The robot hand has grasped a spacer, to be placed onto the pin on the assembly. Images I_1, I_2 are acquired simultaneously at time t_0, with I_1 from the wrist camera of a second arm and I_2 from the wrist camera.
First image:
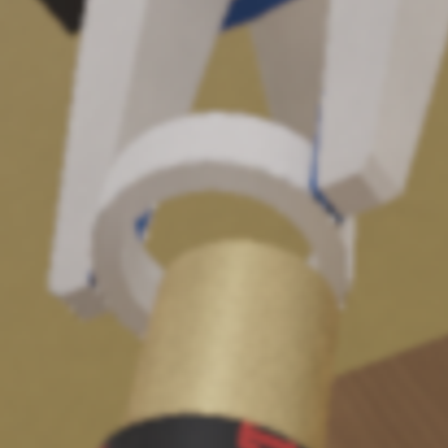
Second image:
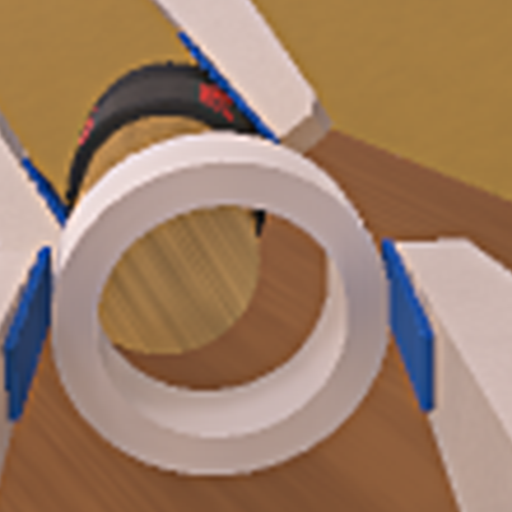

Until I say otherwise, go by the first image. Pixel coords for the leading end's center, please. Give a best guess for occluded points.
[218, 270]
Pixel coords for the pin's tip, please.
[247, 307]
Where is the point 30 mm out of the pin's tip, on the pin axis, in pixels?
[276, 144]
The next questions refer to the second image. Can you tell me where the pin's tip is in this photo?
[160, 261]
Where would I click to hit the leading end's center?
[212, 284]
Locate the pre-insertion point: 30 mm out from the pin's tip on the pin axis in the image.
[149, 370]
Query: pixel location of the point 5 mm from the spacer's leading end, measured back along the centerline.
[217, 304]
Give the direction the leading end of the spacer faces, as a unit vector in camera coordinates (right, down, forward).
[-0.09, -0.30, 0.95]
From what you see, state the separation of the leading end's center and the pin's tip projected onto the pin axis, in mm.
8.6
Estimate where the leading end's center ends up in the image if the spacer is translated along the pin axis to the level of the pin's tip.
[211, 258]
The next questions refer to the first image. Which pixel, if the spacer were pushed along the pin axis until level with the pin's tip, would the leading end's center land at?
[208, 320]
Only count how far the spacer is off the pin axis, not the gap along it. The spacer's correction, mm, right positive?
4.4 mm
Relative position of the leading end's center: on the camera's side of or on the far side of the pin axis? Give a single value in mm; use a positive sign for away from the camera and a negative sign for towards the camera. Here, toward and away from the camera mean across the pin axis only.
3.7
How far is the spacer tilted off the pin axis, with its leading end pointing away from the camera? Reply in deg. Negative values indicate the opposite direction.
-7
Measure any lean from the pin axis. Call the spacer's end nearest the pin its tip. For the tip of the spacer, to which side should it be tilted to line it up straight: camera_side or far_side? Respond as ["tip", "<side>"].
["tip", "far_side"]
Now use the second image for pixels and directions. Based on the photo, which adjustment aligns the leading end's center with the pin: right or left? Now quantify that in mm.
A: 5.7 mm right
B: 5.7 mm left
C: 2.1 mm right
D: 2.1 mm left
B
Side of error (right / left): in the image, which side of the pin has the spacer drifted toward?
Right
